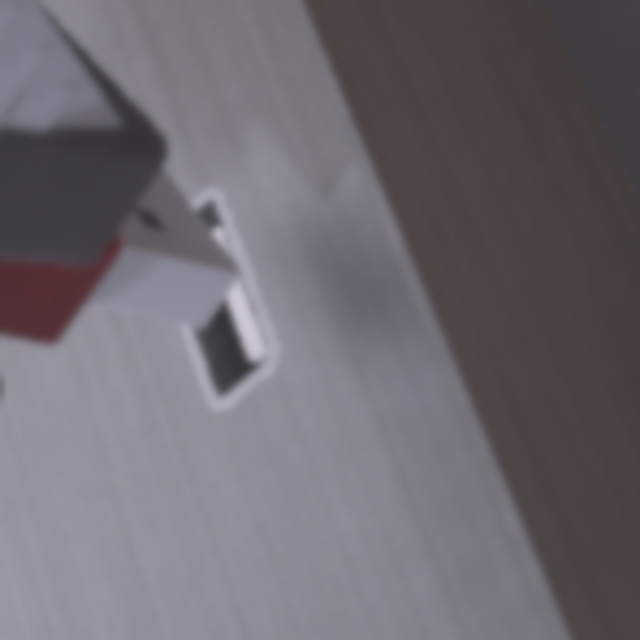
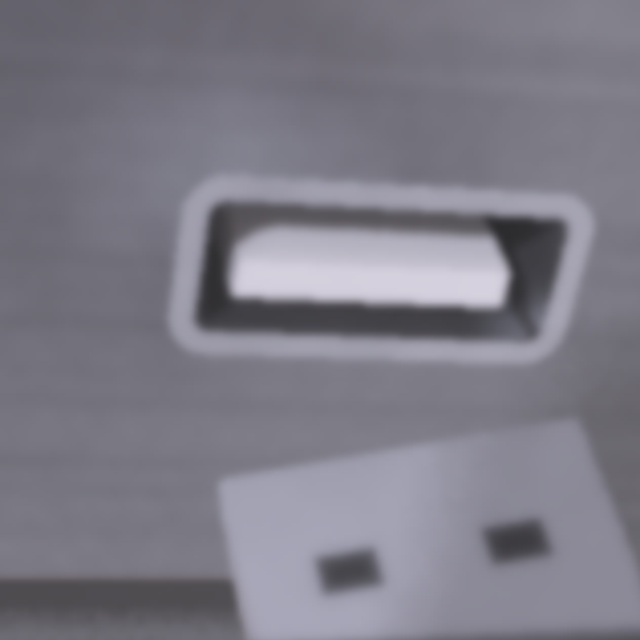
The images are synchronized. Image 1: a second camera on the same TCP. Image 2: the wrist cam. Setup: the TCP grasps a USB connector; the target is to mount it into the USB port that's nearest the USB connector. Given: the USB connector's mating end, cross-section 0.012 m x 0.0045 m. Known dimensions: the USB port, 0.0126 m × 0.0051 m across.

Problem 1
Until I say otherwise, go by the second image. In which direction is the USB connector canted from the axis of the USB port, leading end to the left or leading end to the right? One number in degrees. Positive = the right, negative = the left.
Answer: +2
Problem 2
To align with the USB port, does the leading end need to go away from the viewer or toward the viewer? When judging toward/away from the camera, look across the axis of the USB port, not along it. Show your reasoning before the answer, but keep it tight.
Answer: The second image: leading end at (403, 498), USB port at (382, 274)
The first image: leading end at (177, 238), USB port at (215, 297)
Let g be the gap along the axis, d the offset away from the second image's camera, and s the offset to the right in the second image
s ≈ -1.9 mm
In the second image it looks 6.9 mm out along the axis: 0.58 g + 0.81 d + 0.02 s = 6.9
In the first image it looks 3.1 mm out along the axis: 0.73 g - 0.2 d + 0.66 s = 3.1
Solving: g = 6.9 mm, d = 3.6 mm
So: Toward
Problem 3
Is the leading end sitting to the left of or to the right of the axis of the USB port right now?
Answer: Left
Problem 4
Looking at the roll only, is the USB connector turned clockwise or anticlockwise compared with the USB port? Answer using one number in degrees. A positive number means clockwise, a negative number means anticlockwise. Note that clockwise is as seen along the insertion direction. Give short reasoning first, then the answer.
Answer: Across its leading end, its midline runs from (225, 529) to (579, 467)
Matched to the USB port, that would run from (225, 491) to (573, 503)
So it's rolled about 15° anticlockwise
So: -15
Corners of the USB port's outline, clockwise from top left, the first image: (161, 241), (213, 195), (273, 356), (218, 402)
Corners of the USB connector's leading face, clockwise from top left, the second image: (216, 475), (578, 412), (579, 519), (233, 580)
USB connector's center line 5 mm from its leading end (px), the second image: (433, 596)
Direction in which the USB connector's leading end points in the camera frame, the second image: [-0.20, -0.73, 0.66]
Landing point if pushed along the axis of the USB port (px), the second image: (359, 373)
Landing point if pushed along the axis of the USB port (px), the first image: (258, 262)
